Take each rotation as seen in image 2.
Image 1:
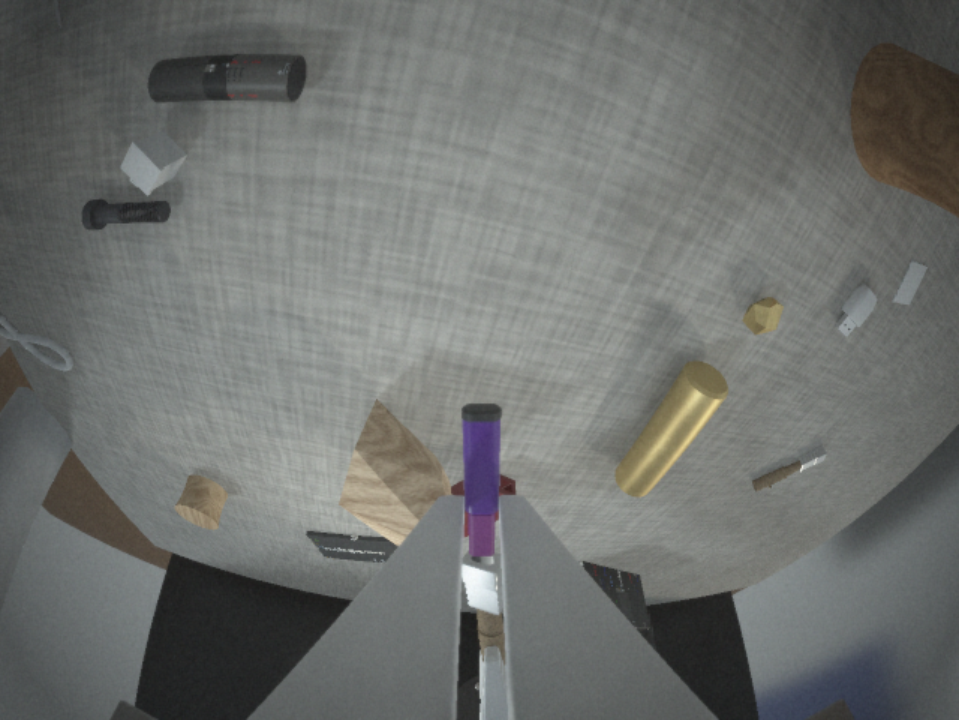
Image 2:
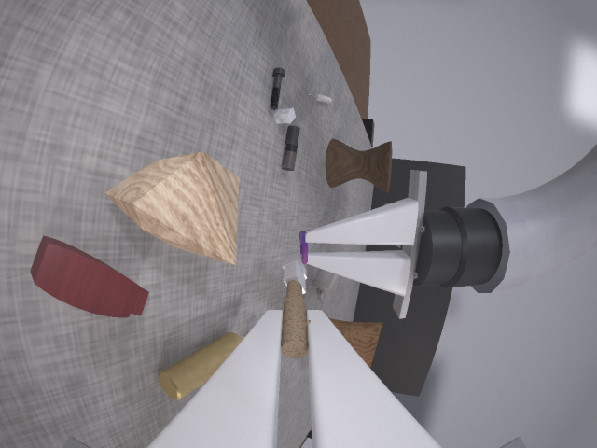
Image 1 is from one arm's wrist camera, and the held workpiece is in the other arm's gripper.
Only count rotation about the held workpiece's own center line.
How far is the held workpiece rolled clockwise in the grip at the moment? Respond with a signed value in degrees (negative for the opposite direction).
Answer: -27
